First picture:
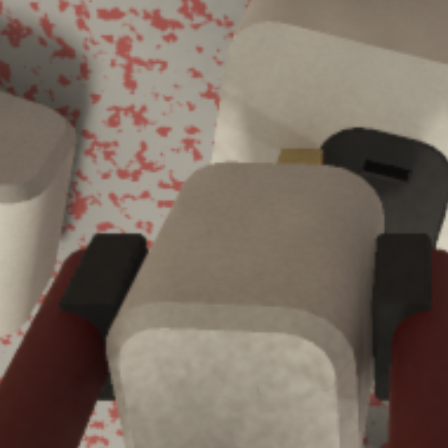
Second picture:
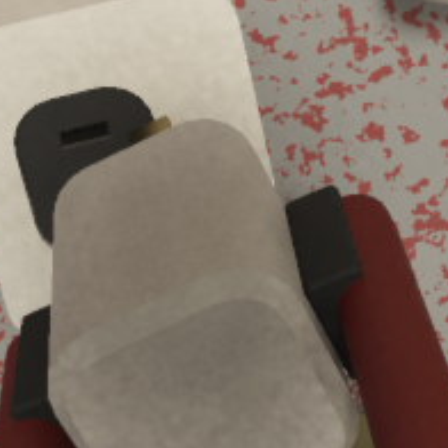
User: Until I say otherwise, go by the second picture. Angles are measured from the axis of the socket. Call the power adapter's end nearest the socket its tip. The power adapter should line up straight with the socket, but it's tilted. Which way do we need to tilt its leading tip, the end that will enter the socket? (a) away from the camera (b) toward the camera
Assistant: a
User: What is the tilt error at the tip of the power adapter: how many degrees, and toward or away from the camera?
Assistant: 4° toward the camera
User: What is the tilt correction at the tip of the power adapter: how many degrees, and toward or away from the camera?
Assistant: 4° away from the camera
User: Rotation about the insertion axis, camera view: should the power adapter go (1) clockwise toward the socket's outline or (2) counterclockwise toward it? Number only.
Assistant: 1
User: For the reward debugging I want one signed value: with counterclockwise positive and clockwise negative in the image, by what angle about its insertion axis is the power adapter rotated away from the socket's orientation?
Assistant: 14°
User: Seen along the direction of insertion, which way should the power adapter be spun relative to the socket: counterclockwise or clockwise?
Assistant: It should be spun clockwise.
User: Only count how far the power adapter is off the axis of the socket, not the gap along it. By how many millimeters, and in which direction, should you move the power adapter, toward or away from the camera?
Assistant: 1.6 mm away from the camera
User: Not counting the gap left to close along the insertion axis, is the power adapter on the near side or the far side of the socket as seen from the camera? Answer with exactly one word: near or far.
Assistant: near
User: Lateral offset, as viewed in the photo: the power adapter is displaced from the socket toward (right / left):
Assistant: Right
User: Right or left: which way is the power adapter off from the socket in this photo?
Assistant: It's off to the right.
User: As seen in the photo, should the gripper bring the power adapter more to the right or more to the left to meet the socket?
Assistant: It should bring it more to the left.
